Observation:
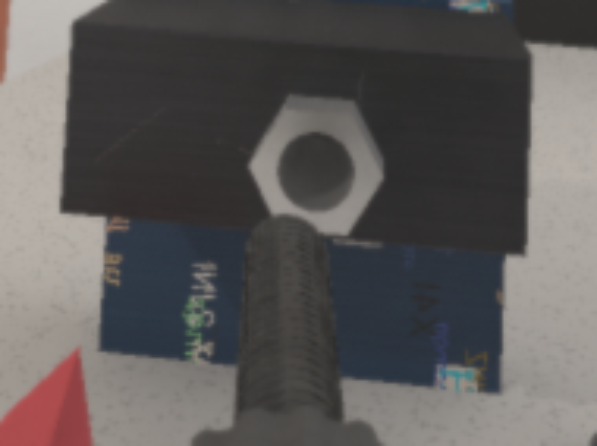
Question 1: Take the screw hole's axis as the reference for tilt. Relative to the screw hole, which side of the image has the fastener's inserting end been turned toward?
Left
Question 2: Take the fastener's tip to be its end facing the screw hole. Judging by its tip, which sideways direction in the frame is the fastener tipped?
Left
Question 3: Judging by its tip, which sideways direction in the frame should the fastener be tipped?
Right
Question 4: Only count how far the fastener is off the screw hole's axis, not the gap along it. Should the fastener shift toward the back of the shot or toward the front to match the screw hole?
Toward the front
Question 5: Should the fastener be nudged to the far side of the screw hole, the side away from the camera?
No
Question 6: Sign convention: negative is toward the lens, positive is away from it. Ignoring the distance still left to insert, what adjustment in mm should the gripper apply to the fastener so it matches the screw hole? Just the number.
-4.2
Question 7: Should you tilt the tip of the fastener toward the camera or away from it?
away
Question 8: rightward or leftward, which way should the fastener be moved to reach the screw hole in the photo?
rightward
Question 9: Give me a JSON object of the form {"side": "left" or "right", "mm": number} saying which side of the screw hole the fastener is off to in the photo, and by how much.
{"side": "left", "mm": 2.5}
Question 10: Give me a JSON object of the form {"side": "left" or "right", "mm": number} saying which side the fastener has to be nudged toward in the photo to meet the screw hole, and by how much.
{"side": "right", "mm": 2.5}
